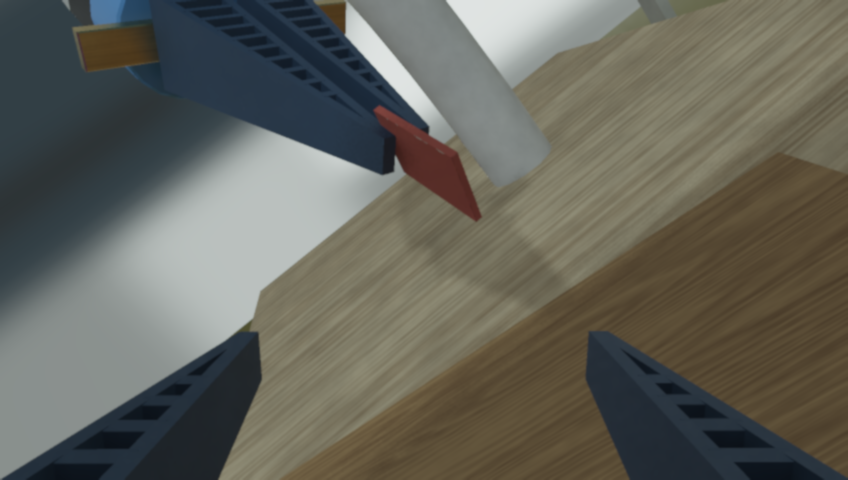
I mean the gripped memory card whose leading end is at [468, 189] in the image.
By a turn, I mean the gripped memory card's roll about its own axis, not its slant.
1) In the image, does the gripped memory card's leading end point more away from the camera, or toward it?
toward

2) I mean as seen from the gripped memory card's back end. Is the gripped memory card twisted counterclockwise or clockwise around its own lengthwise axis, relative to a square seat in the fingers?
clockwise

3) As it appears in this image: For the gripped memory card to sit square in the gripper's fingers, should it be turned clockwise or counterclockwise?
clockwise

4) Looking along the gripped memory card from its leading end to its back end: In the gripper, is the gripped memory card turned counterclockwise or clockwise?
counterclockwise

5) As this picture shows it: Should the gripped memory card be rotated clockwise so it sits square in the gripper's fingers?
yes
